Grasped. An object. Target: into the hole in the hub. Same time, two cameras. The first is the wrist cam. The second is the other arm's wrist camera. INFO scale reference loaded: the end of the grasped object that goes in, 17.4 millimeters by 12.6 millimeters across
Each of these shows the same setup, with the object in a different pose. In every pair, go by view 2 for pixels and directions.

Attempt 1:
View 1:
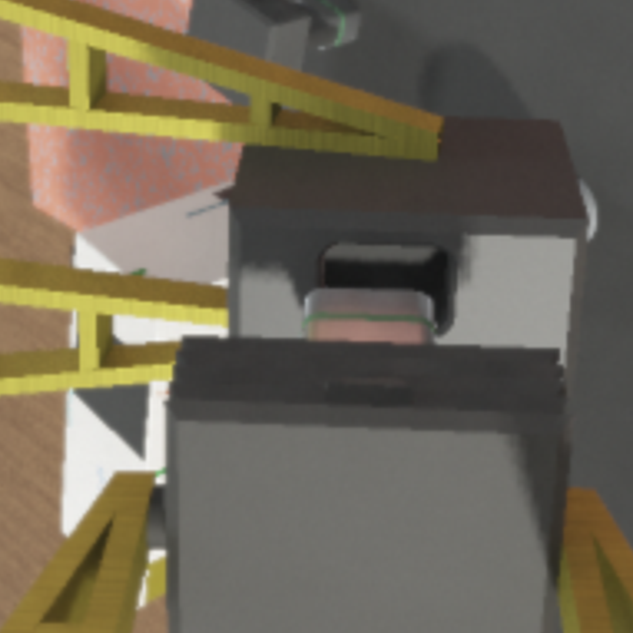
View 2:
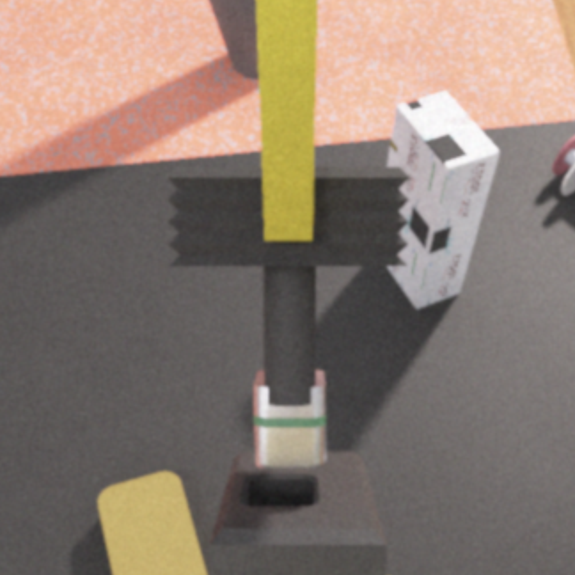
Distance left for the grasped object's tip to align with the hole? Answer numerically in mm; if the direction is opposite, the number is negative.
2

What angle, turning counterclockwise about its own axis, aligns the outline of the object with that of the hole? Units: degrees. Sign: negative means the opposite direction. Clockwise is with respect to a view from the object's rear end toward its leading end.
0
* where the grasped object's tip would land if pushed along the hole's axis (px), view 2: (290,493)

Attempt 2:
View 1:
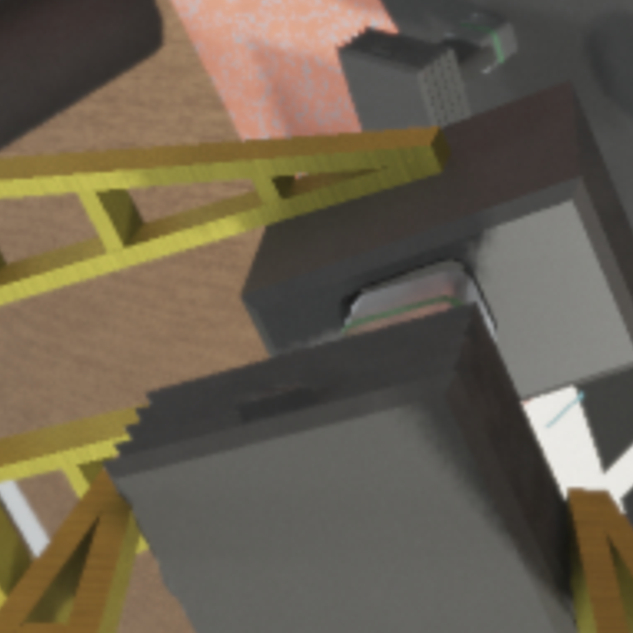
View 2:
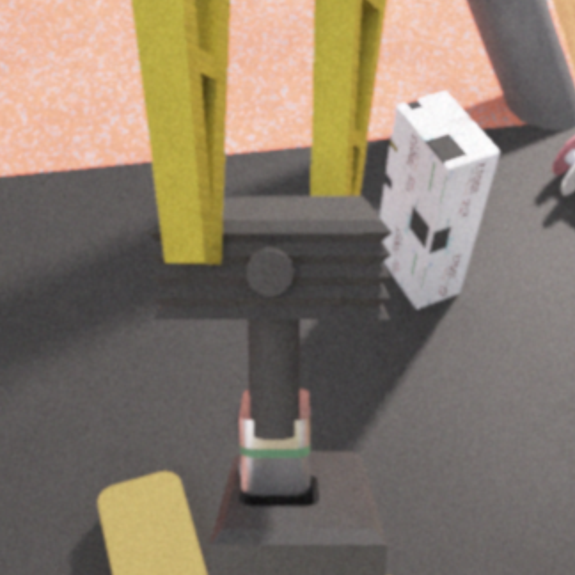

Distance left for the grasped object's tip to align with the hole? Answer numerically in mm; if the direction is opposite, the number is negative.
-1

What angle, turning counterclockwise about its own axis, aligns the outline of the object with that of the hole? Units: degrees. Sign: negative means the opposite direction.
0
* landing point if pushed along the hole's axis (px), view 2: (276,486)

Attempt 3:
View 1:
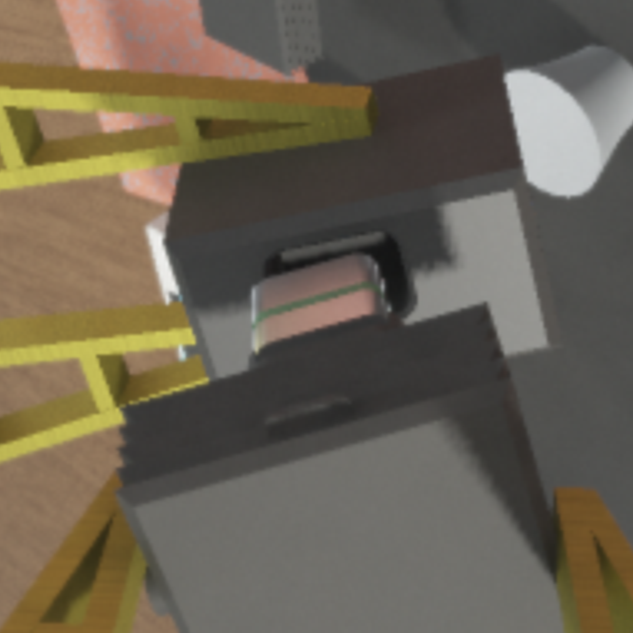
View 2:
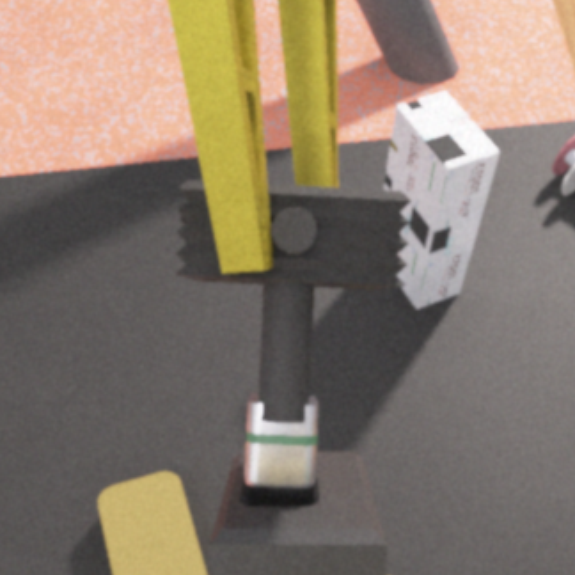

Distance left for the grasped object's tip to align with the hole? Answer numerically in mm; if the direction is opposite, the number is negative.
0

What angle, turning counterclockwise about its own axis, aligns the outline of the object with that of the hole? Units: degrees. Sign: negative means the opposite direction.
-2
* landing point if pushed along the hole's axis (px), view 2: (279,493)

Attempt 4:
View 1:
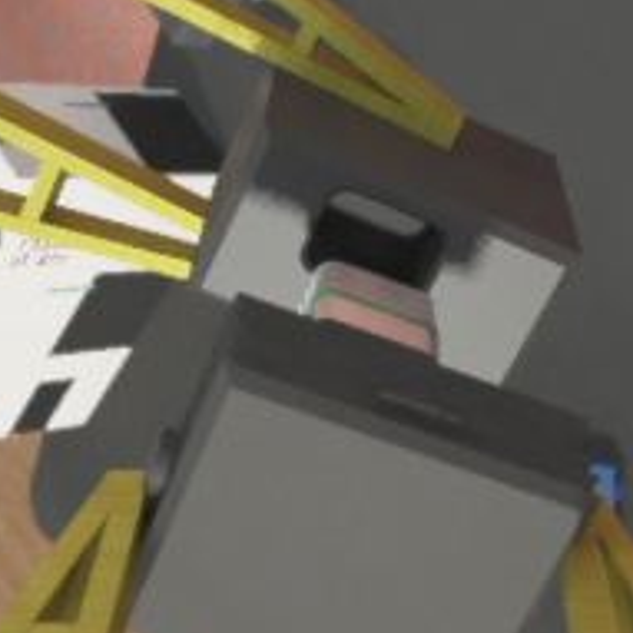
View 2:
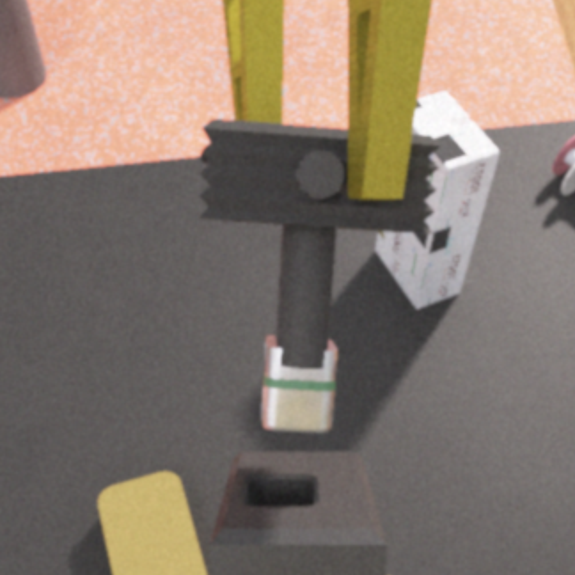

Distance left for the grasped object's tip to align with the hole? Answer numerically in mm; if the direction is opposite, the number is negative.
3

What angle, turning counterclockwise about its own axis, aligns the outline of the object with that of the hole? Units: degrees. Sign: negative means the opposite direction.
-3
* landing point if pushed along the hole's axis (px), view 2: (295,489)
